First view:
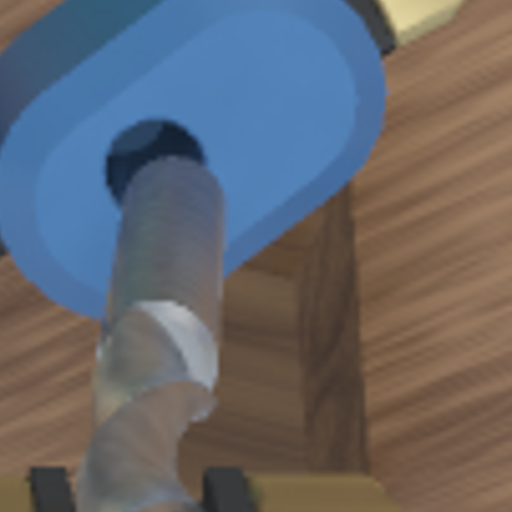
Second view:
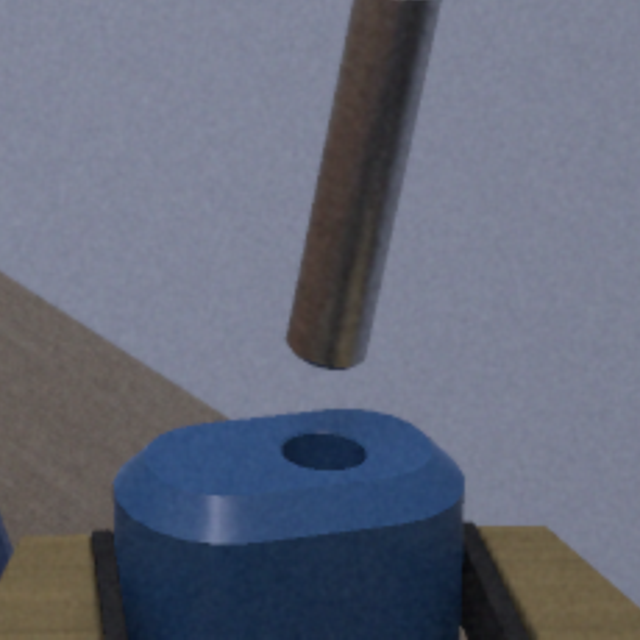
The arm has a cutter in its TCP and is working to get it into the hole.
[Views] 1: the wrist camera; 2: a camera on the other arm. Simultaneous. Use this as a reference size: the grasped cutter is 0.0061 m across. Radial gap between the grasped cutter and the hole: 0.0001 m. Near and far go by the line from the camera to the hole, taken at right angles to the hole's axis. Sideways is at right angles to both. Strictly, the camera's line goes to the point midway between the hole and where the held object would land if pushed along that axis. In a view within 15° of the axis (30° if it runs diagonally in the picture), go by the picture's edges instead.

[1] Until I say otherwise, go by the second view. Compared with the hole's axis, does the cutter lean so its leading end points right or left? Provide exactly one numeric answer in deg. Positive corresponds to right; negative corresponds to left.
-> -10
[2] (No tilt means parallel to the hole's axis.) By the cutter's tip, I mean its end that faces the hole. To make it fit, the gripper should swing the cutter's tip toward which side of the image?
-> Right
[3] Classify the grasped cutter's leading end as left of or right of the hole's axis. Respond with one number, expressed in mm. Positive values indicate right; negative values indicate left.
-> 0
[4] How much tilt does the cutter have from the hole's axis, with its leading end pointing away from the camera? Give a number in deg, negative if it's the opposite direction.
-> 3
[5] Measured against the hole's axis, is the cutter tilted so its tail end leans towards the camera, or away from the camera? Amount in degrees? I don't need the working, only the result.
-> Towards, 3 deg
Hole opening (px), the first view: x=156, y=170
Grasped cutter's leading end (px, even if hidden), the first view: x=175, y=203
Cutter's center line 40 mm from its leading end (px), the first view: x=148, y=434
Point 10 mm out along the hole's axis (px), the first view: x=181, y=214
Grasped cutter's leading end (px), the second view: x=324, y=354
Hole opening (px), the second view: x=323, y=449
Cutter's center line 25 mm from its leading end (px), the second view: x=388, y=40
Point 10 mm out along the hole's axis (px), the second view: x=324, y=325
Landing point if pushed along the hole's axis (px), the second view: x=323, y=450
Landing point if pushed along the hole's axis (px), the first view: x=156, y=169
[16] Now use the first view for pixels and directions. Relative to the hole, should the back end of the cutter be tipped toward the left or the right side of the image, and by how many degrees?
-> Toward the right side, 9 degrees
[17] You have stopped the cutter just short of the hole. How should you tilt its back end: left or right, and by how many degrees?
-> Right, 9°
